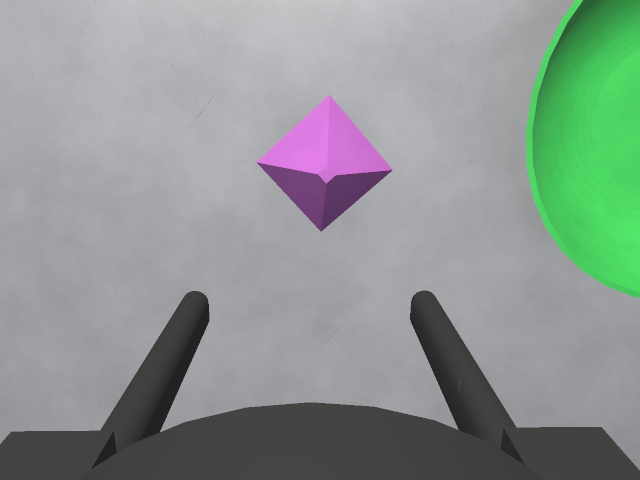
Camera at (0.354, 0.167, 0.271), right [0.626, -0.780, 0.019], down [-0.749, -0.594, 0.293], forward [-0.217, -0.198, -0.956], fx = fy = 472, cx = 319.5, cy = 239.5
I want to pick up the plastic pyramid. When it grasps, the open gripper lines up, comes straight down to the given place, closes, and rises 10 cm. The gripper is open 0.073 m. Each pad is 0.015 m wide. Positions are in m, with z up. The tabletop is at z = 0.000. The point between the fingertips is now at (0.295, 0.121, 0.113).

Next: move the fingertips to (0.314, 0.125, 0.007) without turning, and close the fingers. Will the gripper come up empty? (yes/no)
yes

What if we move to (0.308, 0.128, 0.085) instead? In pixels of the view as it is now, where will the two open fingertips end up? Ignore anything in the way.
(228, 247) and (404, 247)
